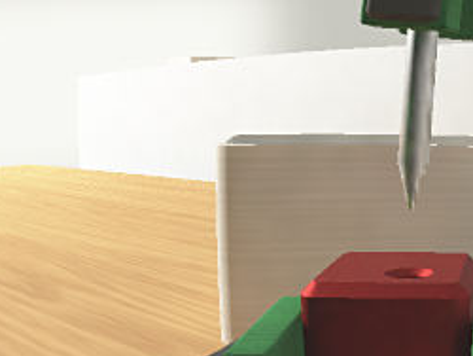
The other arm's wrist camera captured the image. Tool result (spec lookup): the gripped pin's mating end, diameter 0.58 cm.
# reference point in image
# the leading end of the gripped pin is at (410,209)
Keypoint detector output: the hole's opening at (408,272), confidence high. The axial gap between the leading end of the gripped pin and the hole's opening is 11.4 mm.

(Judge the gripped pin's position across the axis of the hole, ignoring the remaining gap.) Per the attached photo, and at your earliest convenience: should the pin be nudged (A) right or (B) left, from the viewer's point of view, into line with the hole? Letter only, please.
B

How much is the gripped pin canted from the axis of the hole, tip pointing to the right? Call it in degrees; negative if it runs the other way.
-4

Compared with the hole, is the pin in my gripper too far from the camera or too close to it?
It's too far from the camera.

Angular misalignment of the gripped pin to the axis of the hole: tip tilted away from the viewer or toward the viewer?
Toward

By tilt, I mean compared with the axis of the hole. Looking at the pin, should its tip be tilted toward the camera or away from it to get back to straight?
away

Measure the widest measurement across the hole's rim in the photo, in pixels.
36 px

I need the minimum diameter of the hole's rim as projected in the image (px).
8 px

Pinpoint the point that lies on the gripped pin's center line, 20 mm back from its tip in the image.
(417,102)

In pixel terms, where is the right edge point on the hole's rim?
(426,272)

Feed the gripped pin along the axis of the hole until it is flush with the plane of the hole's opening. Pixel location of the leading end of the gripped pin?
(411,269)
